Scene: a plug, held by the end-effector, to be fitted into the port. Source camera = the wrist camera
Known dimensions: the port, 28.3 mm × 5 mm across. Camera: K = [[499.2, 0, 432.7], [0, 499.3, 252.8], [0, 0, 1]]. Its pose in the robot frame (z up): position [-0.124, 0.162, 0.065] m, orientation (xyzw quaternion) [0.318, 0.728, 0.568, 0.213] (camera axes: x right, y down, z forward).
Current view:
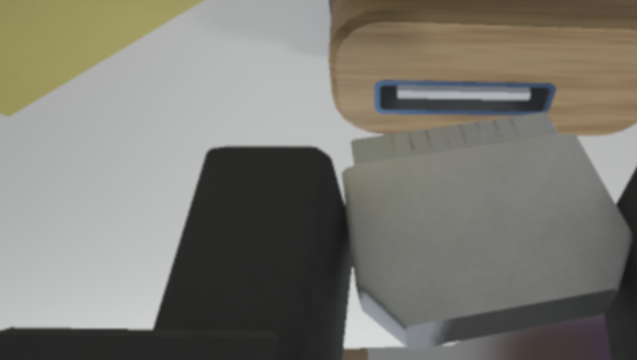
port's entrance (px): (465, 98)
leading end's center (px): (450, 137)
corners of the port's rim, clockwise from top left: (379, 84), (551, 87), (543, 111), (379, 109)
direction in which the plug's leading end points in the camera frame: [-0.20, -0.78, 0.59]

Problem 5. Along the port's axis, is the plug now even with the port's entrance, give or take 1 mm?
no
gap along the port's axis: 14.3 mm

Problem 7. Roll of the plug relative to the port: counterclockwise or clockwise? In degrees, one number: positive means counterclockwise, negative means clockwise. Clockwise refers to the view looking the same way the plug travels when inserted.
+5

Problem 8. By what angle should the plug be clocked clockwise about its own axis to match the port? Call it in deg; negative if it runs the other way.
+5

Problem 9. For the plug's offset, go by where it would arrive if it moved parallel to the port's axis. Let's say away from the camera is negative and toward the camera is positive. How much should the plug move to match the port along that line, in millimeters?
-6.0 mm

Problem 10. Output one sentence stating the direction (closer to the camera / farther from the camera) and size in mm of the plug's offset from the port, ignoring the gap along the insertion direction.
The plug is 6.0 mm closer to the camera.

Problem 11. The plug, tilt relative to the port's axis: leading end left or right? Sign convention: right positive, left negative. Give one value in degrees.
-7

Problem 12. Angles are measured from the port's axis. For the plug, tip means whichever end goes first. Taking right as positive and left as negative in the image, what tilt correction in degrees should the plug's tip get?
7°

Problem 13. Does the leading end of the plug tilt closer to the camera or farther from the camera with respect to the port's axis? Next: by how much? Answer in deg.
3° farther

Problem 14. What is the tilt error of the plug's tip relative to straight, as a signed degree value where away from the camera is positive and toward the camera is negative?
+3°

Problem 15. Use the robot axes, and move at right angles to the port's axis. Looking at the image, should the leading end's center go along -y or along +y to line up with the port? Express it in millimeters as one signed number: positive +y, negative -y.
+6.5

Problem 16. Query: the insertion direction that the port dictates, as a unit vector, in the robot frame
[0.23, 0.19, -0.95]

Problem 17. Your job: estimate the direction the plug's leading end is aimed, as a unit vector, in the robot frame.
[0.36, 0.15, -0.92]

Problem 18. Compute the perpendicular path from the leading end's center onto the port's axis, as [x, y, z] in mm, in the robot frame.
[0.9, 6.5, 1.5]

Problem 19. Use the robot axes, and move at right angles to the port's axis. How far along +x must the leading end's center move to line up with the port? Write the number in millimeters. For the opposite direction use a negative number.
+0.9
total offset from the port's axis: 6.8 mm
